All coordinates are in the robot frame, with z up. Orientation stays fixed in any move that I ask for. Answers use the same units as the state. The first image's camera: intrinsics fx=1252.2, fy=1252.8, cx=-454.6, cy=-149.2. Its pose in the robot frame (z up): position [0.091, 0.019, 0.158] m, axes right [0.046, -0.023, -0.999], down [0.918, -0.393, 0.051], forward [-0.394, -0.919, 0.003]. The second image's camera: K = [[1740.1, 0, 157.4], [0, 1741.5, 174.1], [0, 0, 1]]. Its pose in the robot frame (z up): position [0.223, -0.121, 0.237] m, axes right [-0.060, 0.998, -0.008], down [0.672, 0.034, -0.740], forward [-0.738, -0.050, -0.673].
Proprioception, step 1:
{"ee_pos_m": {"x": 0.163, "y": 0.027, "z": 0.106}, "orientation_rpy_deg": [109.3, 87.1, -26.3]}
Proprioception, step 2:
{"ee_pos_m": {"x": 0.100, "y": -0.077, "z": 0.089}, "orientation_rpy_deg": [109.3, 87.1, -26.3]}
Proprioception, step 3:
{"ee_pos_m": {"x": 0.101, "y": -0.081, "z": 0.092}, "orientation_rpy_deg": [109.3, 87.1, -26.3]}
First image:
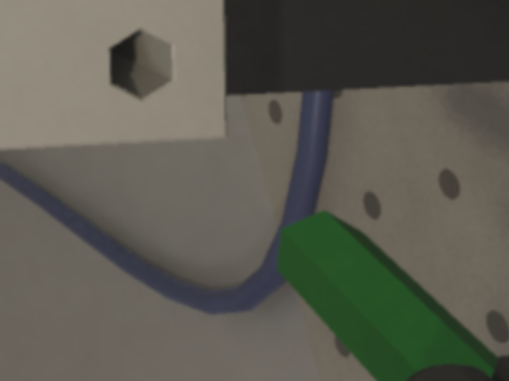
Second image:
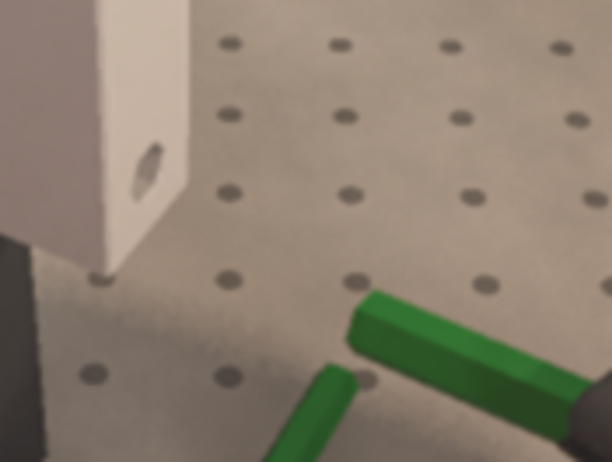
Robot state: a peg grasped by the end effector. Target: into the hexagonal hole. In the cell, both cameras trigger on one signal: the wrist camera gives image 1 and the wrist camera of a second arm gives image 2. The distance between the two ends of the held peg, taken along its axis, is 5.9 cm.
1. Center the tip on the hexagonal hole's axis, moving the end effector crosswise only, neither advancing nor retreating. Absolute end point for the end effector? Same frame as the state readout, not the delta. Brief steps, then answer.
Now at {"x": 0.101, "y": -0.081, "z": 0.092}
Move by {"x": -0.009, "y": 0.004, "z": 0.000}
x: 0.101 - 0.009 = 0.092
y: -0.081 + 0.004 = -0.077
z: 0.092 + 0.000 = 0.092
=> {"x": 0.092, "y": -0.077, "z": 0.092}
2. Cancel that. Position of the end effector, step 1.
{"x": 0.163, "y": 0.027, "z": 0.106}
